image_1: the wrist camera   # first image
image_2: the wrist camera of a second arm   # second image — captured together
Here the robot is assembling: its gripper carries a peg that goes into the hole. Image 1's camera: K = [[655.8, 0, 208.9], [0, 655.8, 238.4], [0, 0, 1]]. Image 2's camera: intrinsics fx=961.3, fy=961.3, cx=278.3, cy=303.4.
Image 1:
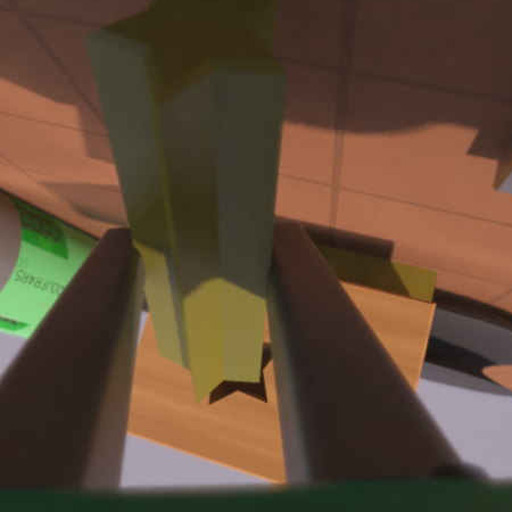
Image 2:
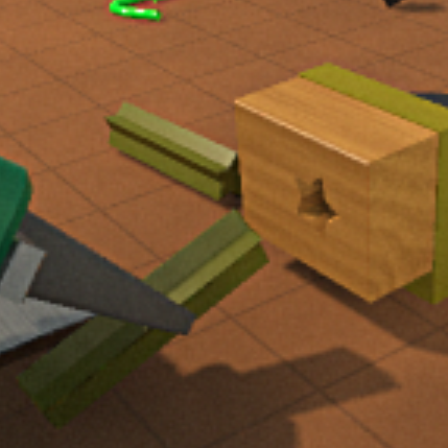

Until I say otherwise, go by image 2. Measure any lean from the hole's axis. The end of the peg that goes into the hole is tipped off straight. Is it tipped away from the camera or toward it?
toward

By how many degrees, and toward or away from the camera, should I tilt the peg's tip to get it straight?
15.7 degrees, away from the camera.

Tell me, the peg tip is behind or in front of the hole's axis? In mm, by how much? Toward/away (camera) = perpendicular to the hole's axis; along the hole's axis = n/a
In front, 0.2 mm

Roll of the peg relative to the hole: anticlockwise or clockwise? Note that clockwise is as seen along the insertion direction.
Anticlockwise

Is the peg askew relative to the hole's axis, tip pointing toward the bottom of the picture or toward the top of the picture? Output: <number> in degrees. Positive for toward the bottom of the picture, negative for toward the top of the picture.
-13.8

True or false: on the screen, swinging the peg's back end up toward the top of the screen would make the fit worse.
False
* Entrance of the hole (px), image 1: [236, 362]
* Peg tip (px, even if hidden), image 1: [213, 354]
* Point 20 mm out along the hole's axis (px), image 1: [219, 355]
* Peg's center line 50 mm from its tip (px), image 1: [204, 203]
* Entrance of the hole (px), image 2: [314, 204]
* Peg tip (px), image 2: [249, 232]
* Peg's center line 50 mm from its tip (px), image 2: [115, 338]
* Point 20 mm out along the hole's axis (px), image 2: [263, 227]
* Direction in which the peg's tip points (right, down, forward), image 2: [0.76, -0.62, 0.21]
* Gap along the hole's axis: 25.1 mm
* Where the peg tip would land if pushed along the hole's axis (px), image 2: [314, 203]
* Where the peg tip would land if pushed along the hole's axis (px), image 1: [236, 364]
